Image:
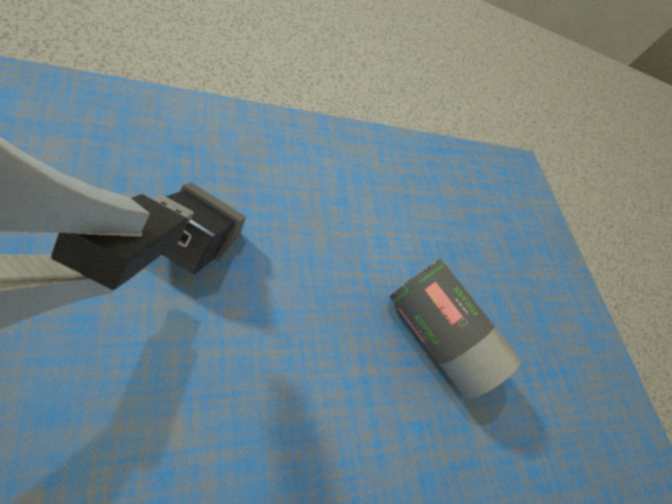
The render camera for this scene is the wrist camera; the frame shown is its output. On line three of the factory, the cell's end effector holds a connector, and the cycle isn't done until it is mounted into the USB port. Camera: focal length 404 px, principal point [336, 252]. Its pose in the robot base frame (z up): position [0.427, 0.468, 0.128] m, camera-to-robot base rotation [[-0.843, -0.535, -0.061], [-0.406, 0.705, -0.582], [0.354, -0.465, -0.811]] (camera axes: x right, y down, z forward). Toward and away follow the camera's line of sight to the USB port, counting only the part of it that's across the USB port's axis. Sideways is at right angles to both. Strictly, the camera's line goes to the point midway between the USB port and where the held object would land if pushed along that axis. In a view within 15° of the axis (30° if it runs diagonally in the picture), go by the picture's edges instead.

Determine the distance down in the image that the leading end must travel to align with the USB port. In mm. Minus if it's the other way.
7.4

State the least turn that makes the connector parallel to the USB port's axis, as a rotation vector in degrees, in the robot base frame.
[-1, 3, -4]

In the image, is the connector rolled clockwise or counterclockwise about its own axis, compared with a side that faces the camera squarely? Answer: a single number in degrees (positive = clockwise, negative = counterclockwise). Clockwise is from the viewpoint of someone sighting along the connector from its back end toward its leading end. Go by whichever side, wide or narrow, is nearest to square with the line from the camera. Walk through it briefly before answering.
Across its leading end, its midline runs from [160, 200] to [191, 217]
Square to the camera, that would run from [165, 193] to [186, 223]
So it's rolled about 31° counterclockwise
Answer: -31

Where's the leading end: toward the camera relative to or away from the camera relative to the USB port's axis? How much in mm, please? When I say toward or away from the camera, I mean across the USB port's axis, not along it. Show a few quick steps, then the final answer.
Leading end at [176, 208], USB port at [174, 232]
Gap along the axis ≈ 19.2 mm
Pushed straight in, it lands at [200, 198]
Its miss has a component of 40.2 px toward the camera
Scale that way ≈ 2.25 px/mm
Offset = 40.2 / 2.25 = 17.9 mm
Answer: toward, 17.9 mm

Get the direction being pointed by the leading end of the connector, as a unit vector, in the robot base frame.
[0.09, -0.81, -0.58]

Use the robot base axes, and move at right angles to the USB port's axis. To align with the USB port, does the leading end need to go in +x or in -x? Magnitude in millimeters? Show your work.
Move down in the image ≈ 7.4 mm, along [-0.84, 0.31, -0.45]
Move away from the camera ≈ 17.9 mm, along [0.55, 0.48, -0.69]
x: 7.4 × -0.84 + 17.9 × 0.55 = 3.6 mm
Answer: +x, 3.6 mm

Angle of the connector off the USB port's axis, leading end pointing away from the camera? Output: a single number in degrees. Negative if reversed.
4

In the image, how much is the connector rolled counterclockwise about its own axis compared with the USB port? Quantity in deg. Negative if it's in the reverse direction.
2

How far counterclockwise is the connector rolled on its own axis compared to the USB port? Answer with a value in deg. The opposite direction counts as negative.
2

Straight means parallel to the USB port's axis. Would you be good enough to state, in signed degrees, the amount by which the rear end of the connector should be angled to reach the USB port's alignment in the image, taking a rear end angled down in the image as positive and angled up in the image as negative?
-4°

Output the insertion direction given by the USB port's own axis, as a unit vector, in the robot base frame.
[0.00, -0.82, -0.57]

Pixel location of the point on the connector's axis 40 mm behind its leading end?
[109, 247]

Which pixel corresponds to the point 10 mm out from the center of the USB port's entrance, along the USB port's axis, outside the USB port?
[160, 239]

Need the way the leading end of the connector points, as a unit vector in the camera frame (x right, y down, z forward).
[0.05, -0.34, 0.94]

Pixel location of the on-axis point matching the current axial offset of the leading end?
[146, 246]

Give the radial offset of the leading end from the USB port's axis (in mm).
19.3 mm
